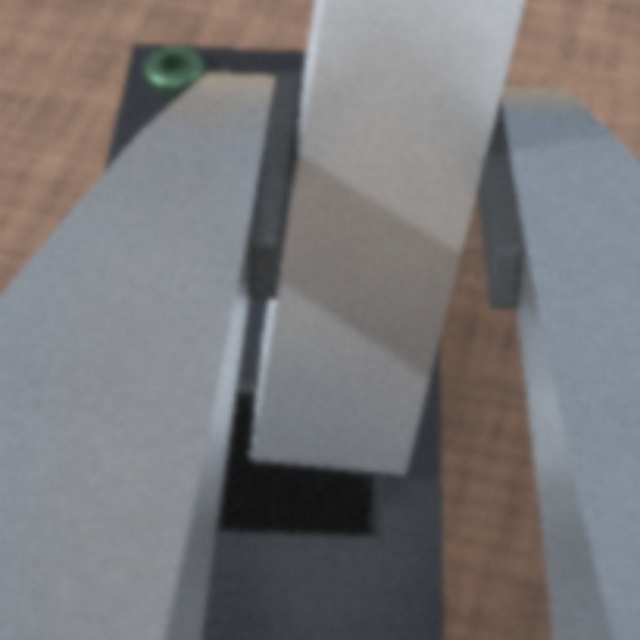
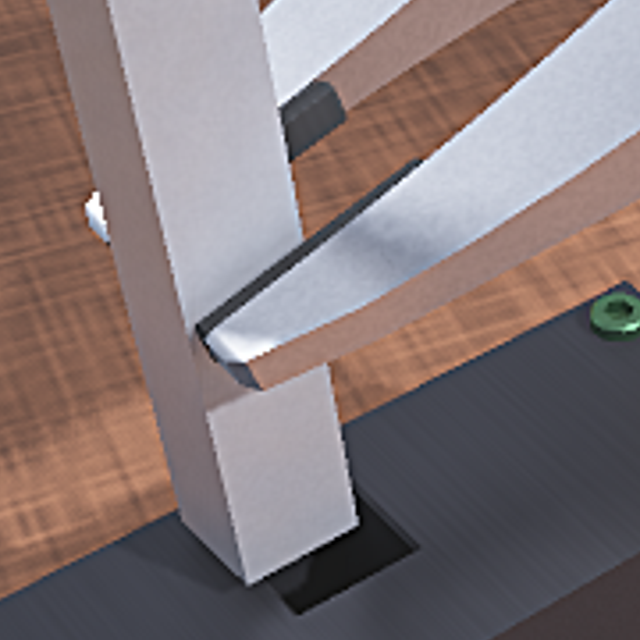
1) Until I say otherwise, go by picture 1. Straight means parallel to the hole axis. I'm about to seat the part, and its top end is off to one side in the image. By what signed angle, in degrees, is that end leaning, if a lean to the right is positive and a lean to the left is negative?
6°

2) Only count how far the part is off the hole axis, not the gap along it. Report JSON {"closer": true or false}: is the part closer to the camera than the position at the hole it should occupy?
{"closer": false}

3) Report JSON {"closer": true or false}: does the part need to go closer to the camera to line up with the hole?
{"closer": true}

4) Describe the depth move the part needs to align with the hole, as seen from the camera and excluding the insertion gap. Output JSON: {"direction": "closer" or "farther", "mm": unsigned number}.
{"direction": "closer", "mm": 3.7}

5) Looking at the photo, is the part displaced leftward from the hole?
No
